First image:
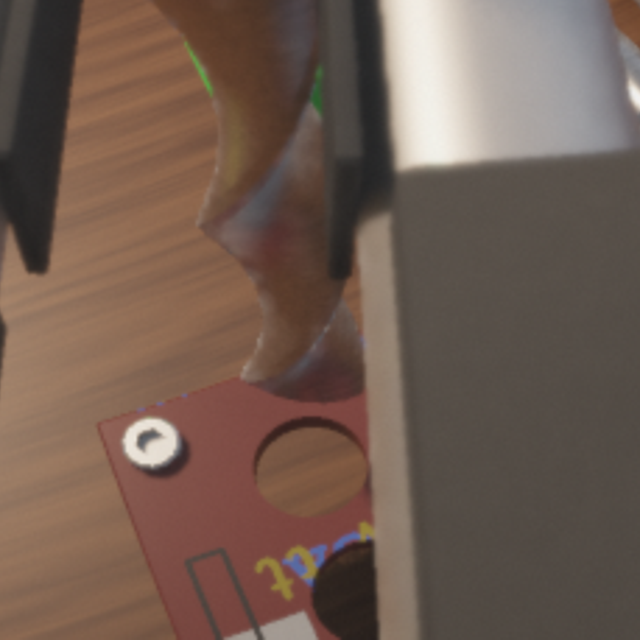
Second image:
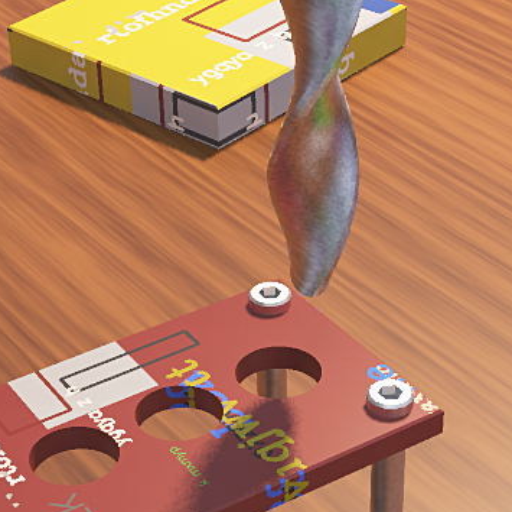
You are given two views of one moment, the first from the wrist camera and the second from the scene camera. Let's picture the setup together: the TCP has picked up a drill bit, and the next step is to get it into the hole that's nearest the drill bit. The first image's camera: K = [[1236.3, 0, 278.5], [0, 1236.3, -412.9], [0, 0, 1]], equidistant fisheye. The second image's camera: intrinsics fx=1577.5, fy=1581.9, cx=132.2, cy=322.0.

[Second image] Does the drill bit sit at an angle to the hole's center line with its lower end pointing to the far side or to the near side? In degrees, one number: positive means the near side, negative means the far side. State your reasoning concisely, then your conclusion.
If it were straight, the drill bit would be seen about 57° from end-on
It's seen about 58° from end-on
Its top leans 58 - 57 = 1° to the far side, so its lower end points to the near side
Answer: 1

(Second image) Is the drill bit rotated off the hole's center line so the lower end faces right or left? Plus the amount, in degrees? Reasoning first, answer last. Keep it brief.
Lower end at [309, 273]
30 mm back along its center line: [315, 82]
If it were straight, that would be at [309, 84]
The difference has a component of 6.7 px right
At about 7.54 px/mm, that's 6.7 / 7.54 = 0.9 mm
Its top leans asin(0.9 / 30) = 2° that way, so its lower end points left
Answer: left, 2°

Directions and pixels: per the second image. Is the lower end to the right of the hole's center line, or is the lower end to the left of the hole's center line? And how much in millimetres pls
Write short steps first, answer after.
Lower end at [309, 273], hole at [278, 371]
Gap along the axis ≈ 17.4 mm
Pushed straight in, it lands at [310, 369]
Its miss has a component of 31.9 px right
Scale that way ≈ 6.68 px/mm
Offset = 31.9 / 6.68 = 4.8 mm
Answer: right, 4.8 mm
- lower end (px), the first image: [306, 378]
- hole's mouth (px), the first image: [310, 466]
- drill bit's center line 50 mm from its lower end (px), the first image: [255, 115]
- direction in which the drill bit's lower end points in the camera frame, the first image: [0.09, 0.86, 0.50]
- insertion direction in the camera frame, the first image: [0.07, 0.85, 0.52]
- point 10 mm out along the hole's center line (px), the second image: [277, 317]
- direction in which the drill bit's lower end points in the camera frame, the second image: [0.04, 0.83, 0.56]
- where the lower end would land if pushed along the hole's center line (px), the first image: [314, 429]
